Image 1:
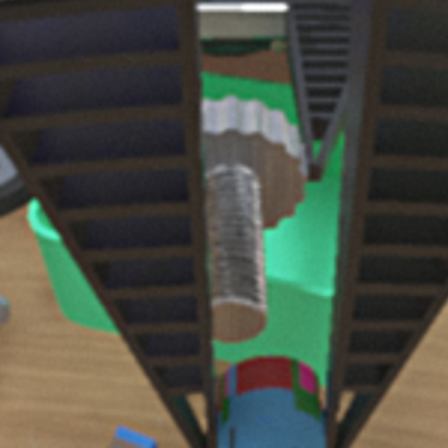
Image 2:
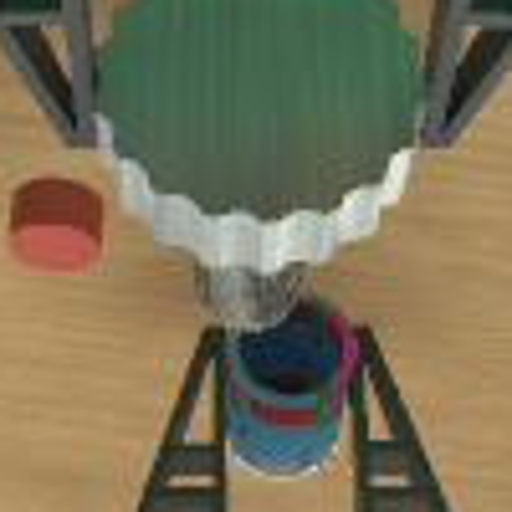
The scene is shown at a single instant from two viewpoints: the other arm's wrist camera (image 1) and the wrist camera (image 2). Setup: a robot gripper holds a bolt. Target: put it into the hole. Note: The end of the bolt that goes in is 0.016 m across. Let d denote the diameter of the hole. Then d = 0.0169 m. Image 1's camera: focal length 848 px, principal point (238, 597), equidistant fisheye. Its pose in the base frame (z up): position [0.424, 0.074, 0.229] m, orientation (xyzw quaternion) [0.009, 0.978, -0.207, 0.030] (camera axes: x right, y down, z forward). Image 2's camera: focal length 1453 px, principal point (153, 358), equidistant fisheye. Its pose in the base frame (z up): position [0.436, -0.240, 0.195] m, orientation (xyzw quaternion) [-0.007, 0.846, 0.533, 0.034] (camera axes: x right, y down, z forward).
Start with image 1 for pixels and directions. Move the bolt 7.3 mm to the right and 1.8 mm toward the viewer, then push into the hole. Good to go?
No. Swing the bolt's tail end 2° away from the viewer, pivoting on its tip. Then make that move, and guide it straight in.
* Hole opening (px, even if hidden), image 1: (268, 385)
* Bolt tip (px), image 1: (231, 323)
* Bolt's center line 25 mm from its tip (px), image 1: (230, 241)
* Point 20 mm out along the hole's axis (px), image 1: (265, 311)
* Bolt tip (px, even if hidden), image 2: (248, 283)
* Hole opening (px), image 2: (291, 346)
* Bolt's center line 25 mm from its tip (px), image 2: (252, 204)
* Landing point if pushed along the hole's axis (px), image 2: (245, 336)
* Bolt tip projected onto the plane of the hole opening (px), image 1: (233, 391)
